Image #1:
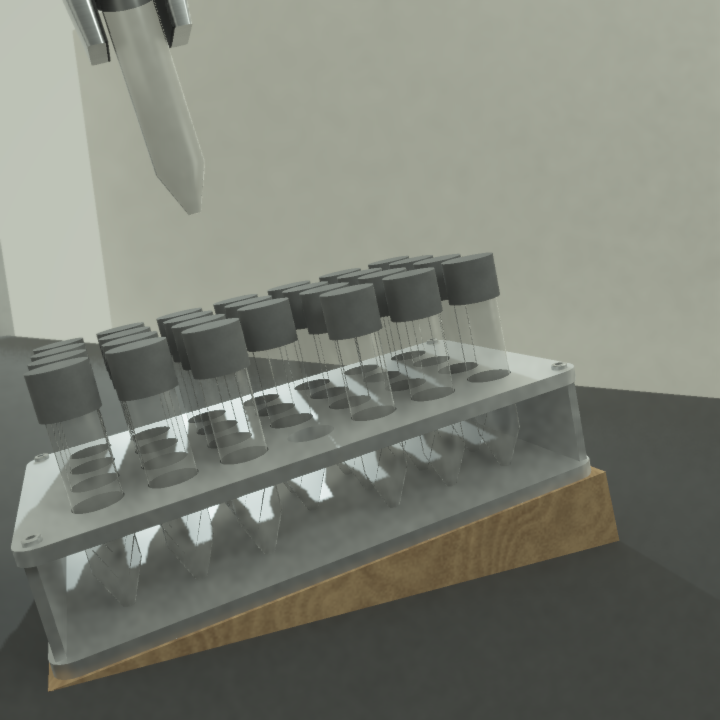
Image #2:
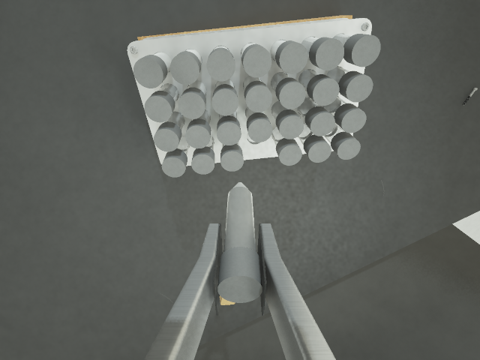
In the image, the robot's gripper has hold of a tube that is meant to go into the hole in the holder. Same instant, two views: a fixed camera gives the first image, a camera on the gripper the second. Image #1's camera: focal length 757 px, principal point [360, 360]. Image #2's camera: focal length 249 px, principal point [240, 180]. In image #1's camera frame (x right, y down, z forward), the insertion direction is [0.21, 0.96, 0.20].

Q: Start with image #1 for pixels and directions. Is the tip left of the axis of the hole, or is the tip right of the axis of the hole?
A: left
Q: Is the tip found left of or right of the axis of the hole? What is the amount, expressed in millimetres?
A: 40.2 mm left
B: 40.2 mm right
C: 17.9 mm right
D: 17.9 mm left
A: D
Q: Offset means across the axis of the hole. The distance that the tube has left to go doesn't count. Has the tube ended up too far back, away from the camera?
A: No
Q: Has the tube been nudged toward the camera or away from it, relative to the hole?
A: Toward it
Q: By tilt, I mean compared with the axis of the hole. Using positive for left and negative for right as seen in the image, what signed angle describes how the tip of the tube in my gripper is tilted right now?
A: -3°
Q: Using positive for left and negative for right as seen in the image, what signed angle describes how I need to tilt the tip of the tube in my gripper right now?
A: 3°
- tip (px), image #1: [195, 213]
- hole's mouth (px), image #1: [310, 433]
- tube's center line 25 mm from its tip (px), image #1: [167, 128]
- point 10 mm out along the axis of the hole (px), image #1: [303, 403]
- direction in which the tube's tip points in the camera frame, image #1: [0.27, 0.94, 0.20]
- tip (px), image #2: [240, 184]
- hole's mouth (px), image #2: [255, 136]
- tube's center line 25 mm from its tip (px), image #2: [240, 209]
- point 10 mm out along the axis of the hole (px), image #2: [256, 141]
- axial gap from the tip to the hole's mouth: 74.1 mm
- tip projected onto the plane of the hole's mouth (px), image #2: [235, 137]
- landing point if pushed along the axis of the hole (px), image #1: [256, 450]
